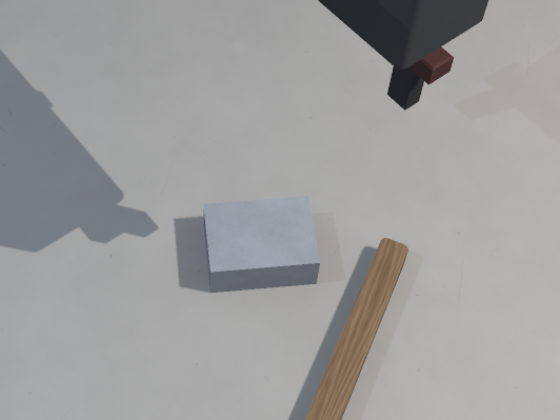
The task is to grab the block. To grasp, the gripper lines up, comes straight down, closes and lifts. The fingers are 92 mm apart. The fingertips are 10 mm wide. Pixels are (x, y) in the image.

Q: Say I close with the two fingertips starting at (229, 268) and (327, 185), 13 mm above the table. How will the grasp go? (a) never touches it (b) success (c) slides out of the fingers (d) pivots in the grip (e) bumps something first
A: e
